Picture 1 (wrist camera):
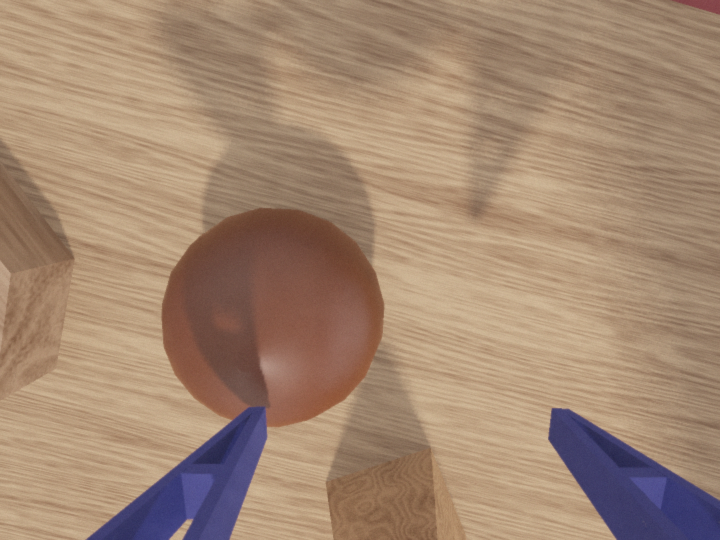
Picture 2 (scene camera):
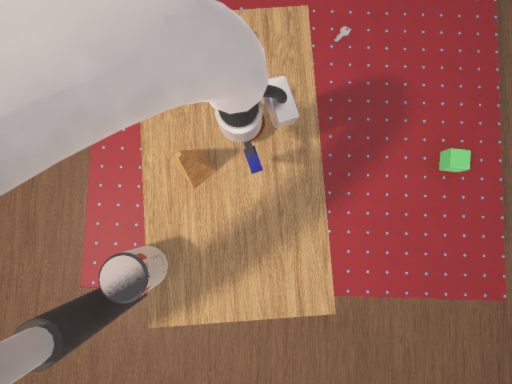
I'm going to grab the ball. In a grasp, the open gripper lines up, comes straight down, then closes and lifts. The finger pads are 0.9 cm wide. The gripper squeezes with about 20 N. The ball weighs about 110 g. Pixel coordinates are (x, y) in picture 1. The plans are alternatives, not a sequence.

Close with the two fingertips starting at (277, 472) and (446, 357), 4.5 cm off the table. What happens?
The fingers miss it, and close on air.

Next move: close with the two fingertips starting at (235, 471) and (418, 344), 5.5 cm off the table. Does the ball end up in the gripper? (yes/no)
no
